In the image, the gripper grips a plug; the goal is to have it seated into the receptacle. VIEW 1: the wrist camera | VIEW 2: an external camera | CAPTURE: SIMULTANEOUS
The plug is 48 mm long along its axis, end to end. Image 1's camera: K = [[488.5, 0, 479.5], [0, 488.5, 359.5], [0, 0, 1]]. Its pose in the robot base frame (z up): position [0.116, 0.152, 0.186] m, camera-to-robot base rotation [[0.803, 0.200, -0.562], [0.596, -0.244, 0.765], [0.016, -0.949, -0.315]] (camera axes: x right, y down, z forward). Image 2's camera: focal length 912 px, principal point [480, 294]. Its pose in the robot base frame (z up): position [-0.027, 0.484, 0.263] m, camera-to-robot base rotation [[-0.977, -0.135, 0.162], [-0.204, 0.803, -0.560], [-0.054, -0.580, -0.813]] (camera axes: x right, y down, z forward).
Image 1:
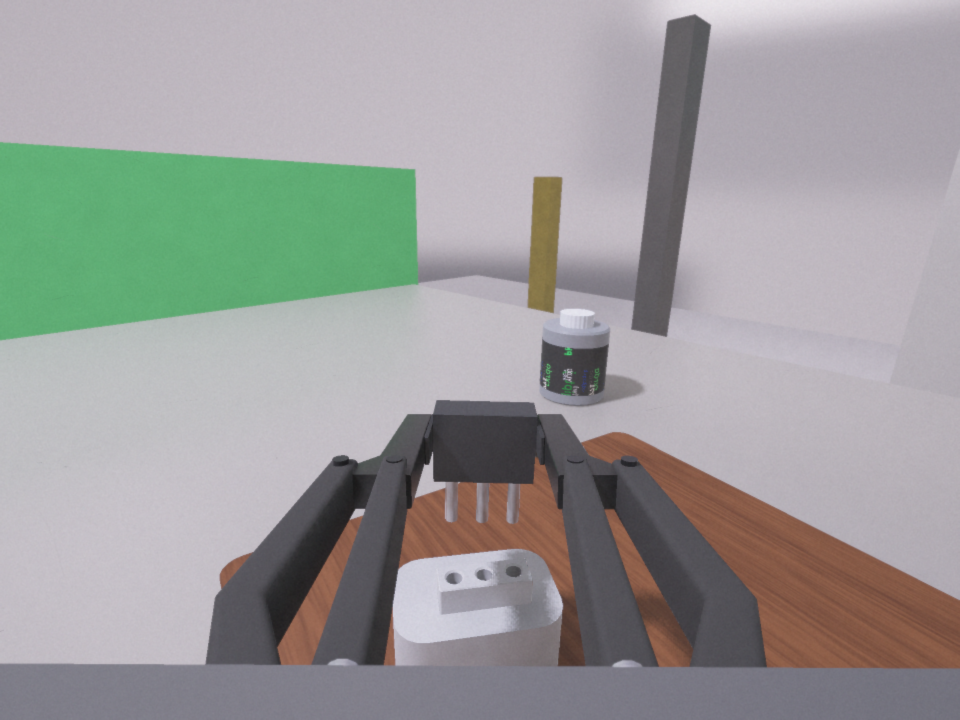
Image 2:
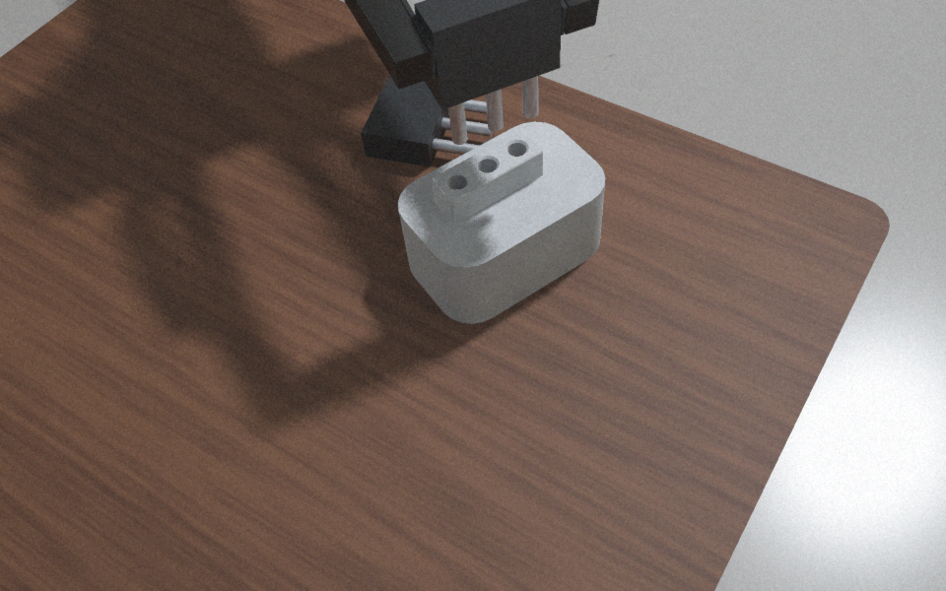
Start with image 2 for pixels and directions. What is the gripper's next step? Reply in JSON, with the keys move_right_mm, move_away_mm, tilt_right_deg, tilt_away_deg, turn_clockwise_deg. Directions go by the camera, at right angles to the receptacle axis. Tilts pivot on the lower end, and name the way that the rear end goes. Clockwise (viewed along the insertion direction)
{"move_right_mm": -3.3, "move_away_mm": 4.6, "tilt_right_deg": 0, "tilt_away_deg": 1, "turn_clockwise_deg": -11}
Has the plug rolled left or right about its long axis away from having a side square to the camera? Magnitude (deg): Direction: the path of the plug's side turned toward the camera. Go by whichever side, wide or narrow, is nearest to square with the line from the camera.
Right, 22°
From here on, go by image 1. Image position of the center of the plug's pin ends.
[482, 519]
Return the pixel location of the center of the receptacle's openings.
[484, 573]
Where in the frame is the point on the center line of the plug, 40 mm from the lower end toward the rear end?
[484, 427]
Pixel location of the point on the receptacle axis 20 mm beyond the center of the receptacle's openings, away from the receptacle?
[485, 531]
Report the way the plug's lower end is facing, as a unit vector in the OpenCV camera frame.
[-0.02, 0.95, 0.30]
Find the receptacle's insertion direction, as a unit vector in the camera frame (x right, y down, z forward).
[-0.02, 0.95, 0.31]
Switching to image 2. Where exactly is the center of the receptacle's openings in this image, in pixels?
[487, 164]
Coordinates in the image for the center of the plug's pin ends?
[495, 126]
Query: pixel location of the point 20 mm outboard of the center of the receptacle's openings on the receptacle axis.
[484, 119]
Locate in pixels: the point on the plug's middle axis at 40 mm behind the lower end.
[489, 19]
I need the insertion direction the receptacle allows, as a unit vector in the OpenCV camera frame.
[0.05, 0.58, 0.81]
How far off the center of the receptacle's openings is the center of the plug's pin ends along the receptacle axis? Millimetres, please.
21.3 mm
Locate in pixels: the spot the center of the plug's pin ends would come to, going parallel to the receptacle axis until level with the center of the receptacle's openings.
[498, 174]
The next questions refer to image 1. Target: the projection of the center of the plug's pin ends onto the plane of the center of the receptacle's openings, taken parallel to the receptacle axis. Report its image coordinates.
[481, 563]
